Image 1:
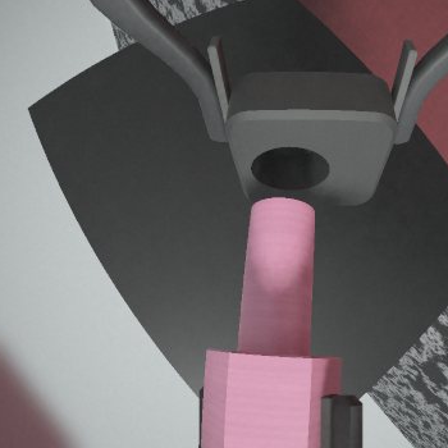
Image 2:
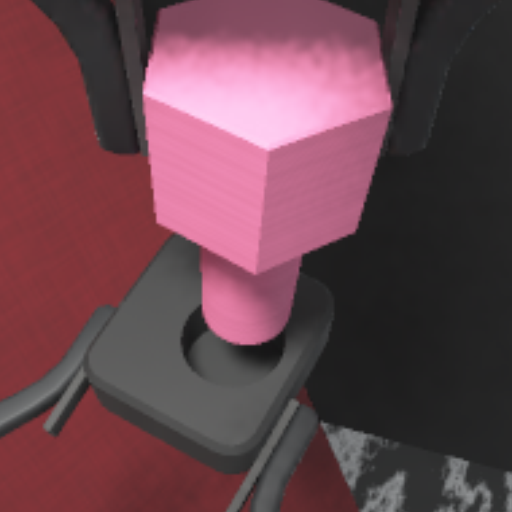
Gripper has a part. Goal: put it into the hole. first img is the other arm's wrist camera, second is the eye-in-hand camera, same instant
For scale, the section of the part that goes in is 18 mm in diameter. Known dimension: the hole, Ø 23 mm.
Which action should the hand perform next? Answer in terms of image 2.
Swing the part's rear end 3° left, pivoting on its leading end. Shift the part 2.9 mm left. Then push it straight in.
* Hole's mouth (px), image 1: (290, 170)
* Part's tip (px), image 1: (283, 212)
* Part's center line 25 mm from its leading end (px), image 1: (276, 301)
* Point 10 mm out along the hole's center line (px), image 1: (289, 200)
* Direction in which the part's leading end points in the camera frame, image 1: [0.05, -0.94, 0.35]
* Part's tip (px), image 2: (246, 305)
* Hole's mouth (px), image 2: (233, 339)
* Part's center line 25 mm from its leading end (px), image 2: (252, 234)
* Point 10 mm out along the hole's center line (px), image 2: (232, 316)
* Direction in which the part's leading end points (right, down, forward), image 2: [-0.02, 0.41, 0.91]
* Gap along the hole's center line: 12.4 mm
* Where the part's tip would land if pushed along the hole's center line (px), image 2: (246, 333)
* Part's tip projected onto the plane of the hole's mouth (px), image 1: (284, 175)
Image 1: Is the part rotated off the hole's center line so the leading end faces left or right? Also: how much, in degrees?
3° right
